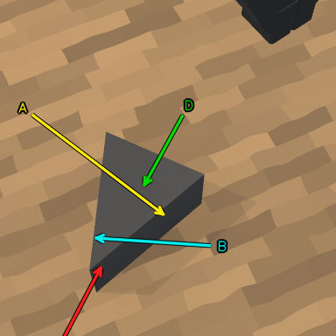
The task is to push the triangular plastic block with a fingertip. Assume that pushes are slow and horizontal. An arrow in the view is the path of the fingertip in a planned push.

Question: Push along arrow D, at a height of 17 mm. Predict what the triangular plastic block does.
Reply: It slides along with almost no turn.

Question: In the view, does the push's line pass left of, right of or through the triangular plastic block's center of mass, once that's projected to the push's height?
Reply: Through it

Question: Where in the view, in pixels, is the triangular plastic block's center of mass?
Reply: (135, 204)

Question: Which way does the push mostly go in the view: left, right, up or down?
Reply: down

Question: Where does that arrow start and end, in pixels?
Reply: From (182, 115) to (144, 184)
